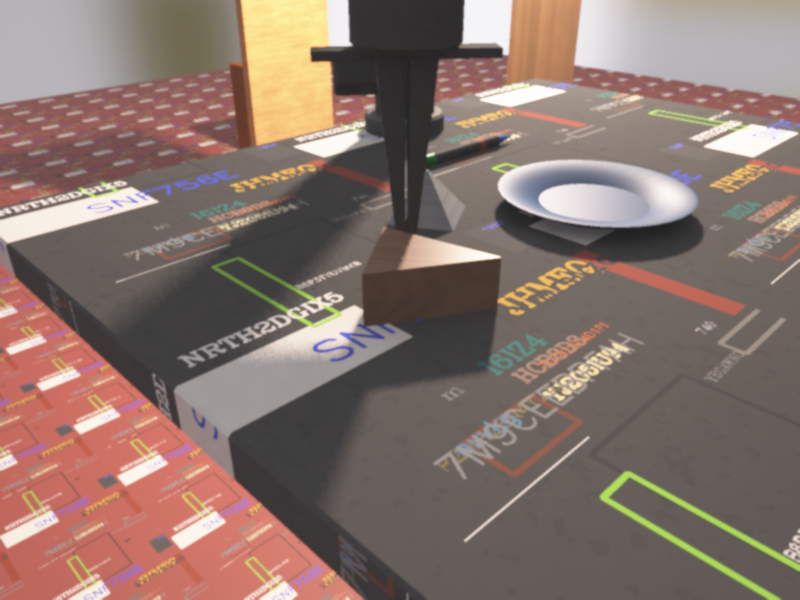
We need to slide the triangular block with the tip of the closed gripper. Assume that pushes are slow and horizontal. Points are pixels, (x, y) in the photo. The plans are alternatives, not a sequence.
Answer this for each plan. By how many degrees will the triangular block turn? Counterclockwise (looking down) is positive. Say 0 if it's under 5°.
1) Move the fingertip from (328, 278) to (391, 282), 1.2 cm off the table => 0
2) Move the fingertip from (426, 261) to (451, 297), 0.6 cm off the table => -25
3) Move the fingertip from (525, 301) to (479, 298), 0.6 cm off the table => 0
